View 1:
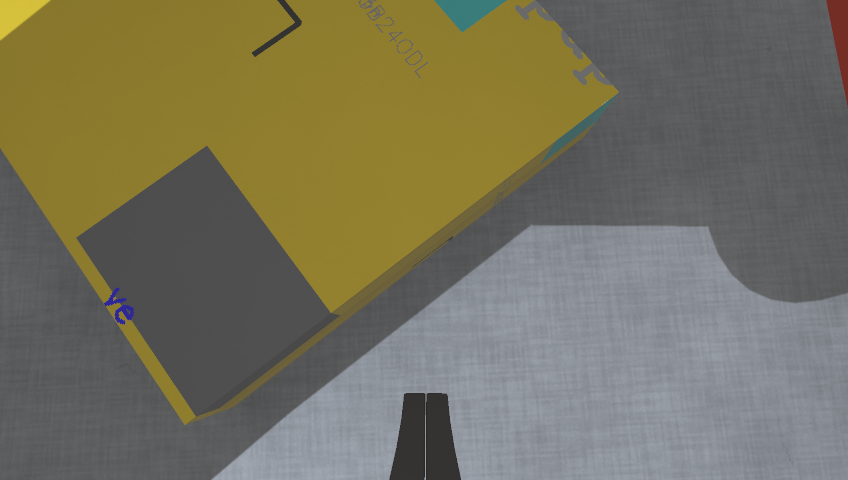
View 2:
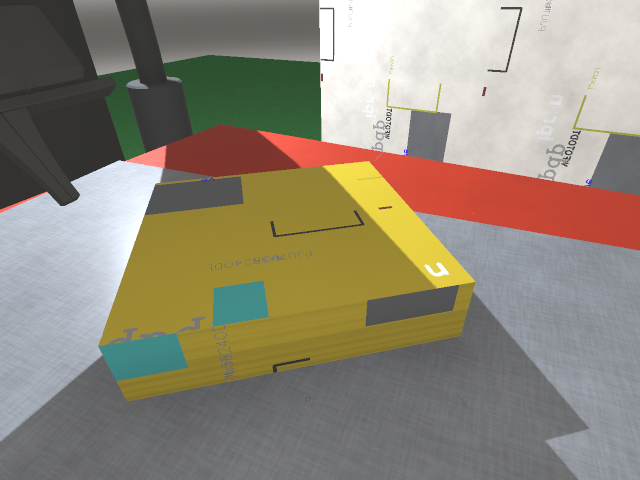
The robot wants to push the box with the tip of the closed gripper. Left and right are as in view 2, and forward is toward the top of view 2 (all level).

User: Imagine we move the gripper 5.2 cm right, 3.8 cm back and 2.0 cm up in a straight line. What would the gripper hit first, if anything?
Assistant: Nothing
